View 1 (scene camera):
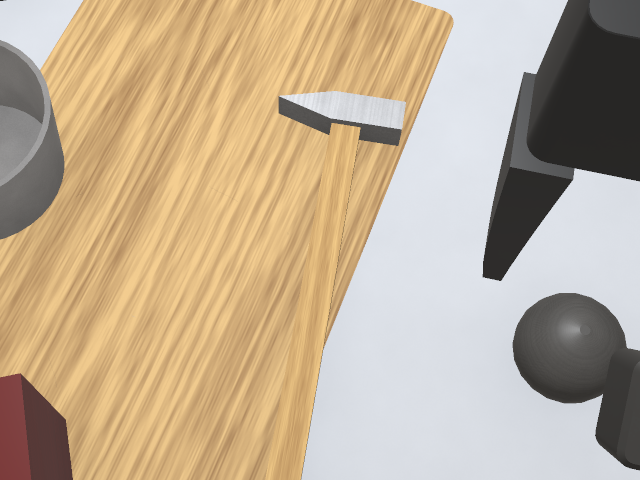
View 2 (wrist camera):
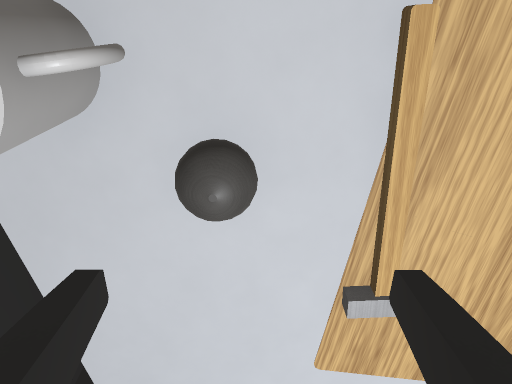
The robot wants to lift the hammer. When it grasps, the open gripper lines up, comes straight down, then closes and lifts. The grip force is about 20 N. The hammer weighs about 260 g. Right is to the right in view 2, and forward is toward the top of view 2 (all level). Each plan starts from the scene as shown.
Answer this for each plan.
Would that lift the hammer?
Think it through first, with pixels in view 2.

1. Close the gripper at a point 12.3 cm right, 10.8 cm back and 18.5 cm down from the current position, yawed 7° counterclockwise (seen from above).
Open fingertips: (340, 250) and (435, 240)
Their height above the table: 0.6 cm
Way in: clear.
The fingers overlap it by 1.0 cm from their tips.
Width at the pads: 1.9 cm
Once gripped, the pads press on it head-on.
Weight: about 260 g
Center of mass: (381, 282), 3.8 cm horizontally from the middle of where it's gripped
The pads can hold that.
Answer: Yes.

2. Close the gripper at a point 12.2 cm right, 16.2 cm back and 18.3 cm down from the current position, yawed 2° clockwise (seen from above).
Open fingertips: (335, 292) and (423, 295)
Their height above the table: 0.8 cm
Way in: a finger hits the hammer at (428, 308).
Answer: No.

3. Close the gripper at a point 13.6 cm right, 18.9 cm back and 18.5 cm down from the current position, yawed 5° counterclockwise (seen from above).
Open fingertips: (346, 316) and (432, 311)
Their height above the table: 0.6 cm
Way in: clear.
Between the pads: nothing. They close 0.5 cm to the side of it.
Answer: No.

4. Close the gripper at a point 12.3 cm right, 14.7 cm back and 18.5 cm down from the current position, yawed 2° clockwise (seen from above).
Open fingertips: (337, 278) and (426, 281)
Their height above the table: 0.6 cm
Way in: clear.
The fingers overlap it by 1.0 cm from their tips.
Width at the pads: 1.9 cm
Once gripped, the pads press on it head-on.
Weight: about 260 g
Center of mass: (381, 282), 0.2 cm horizontally from the middle of where it's gripped
The pads can hold that.
Answer: Yes.

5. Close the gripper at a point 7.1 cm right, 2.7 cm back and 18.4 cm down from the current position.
Open fingertips: (287, 160) and (393, 160)
Their height above the table: 0.7 cm
Way in: a finger hits the hammer at (398, 158).
Answer: No.
